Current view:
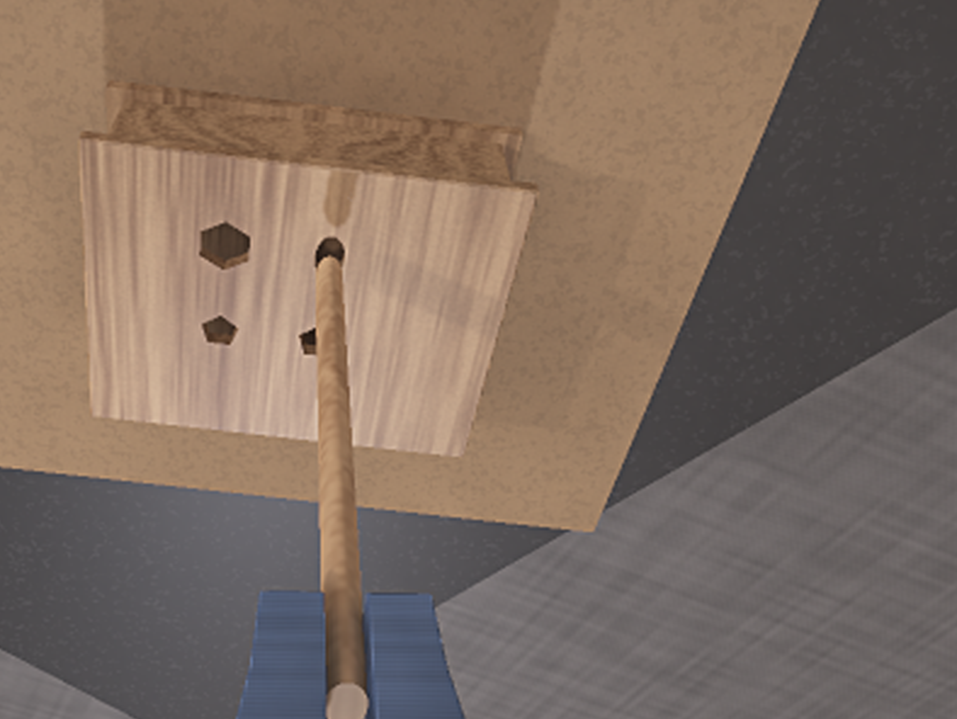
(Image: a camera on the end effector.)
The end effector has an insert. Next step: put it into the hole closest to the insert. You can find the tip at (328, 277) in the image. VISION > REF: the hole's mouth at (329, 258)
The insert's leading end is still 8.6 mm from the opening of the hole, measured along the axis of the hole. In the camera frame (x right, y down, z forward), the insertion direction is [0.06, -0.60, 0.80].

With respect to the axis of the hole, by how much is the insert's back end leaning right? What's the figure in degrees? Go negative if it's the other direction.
3
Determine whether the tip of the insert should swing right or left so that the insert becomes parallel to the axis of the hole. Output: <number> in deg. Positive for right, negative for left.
3
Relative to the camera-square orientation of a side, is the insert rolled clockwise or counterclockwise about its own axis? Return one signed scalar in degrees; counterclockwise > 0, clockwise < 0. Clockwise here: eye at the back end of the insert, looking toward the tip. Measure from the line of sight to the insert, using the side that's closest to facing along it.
-4
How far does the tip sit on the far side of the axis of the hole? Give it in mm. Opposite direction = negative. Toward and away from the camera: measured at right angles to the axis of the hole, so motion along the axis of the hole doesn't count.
-2
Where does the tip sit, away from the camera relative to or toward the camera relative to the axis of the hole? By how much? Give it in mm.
Toward, 2 mm
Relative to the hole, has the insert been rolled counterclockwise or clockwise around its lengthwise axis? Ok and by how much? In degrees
Counterclockwise, 4 degrees
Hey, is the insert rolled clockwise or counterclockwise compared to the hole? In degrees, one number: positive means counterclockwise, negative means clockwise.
4
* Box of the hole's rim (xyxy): [314, 236, 344, 279]
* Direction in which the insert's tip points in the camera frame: [0.00, -0.61, 0.79]
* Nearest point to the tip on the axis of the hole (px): (327, 286)
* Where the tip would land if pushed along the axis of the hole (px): (330, 250)
